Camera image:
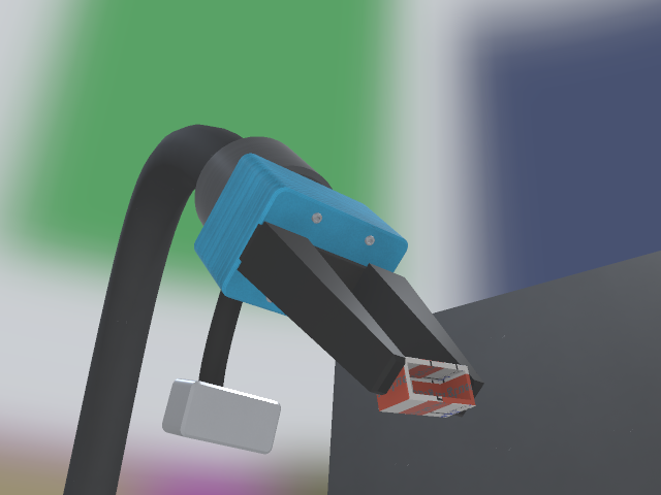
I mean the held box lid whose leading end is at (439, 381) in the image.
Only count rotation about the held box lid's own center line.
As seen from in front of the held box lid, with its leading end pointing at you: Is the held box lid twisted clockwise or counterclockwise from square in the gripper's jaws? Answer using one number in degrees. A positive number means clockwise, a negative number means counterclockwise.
-7
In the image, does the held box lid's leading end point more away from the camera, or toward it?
Toward
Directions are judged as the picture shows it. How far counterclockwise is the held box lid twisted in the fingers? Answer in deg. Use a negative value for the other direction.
+7
